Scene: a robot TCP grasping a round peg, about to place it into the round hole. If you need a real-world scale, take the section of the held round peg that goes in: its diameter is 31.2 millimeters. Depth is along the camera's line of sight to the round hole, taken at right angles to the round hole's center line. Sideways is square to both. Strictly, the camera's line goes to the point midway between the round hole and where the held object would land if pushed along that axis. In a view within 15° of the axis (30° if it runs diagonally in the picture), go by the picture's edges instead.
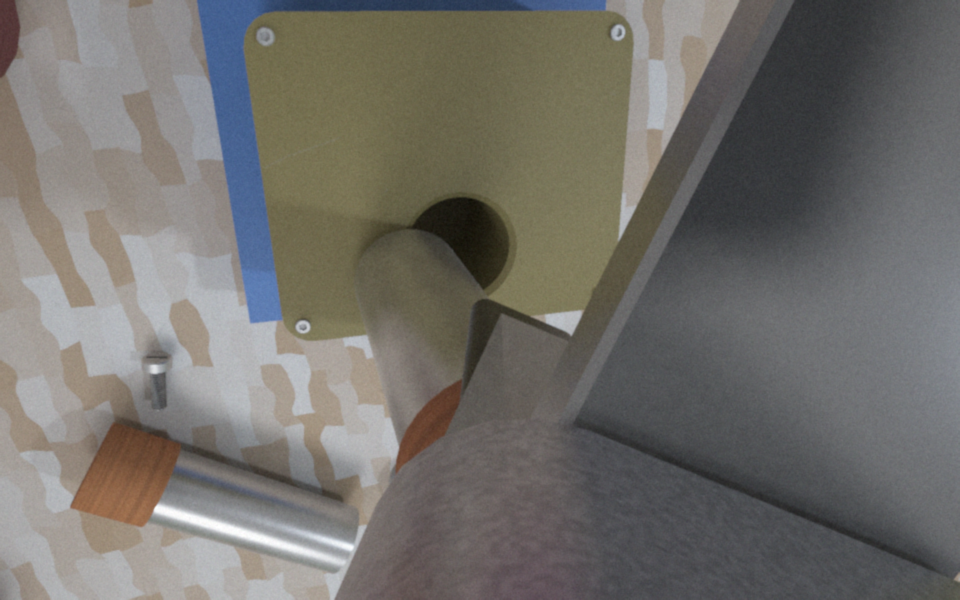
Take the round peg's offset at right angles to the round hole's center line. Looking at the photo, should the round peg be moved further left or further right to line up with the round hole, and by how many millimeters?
Further right, 17 mm
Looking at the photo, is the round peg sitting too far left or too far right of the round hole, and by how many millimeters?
Too far left, 17 mm
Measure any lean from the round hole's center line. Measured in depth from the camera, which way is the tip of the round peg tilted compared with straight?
Toward the camera
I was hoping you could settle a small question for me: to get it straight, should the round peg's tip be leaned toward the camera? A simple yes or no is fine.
No
